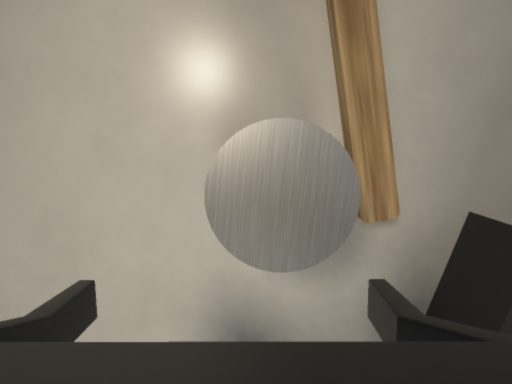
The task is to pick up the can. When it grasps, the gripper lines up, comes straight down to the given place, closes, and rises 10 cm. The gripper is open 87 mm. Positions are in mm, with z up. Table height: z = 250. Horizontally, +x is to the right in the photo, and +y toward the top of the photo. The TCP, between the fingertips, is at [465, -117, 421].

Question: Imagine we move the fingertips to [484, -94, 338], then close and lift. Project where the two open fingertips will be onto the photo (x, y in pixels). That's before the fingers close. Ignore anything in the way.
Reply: [197, 194] and [360, 193]

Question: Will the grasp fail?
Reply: No.
